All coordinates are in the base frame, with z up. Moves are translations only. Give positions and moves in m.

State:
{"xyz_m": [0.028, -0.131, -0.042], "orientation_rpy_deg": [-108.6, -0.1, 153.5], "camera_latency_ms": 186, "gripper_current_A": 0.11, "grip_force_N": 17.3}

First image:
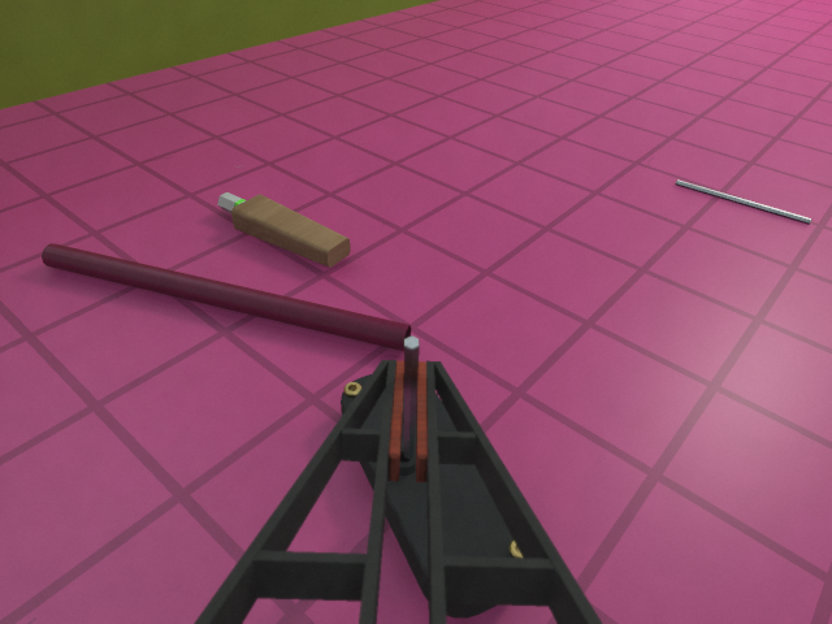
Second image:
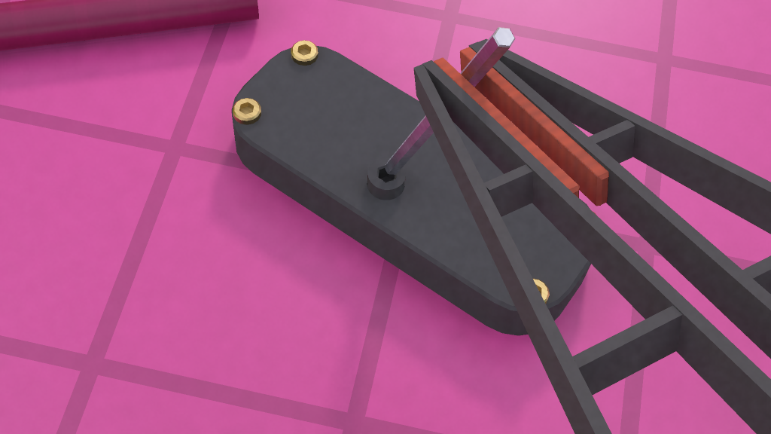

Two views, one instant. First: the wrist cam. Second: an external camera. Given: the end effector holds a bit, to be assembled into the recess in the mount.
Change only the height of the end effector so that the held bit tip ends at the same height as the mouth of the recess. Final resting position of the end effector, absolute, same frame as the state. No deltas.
[0.028, -0.131, -0.043]
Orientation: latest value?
[-108.6, -0.1, 153.5]
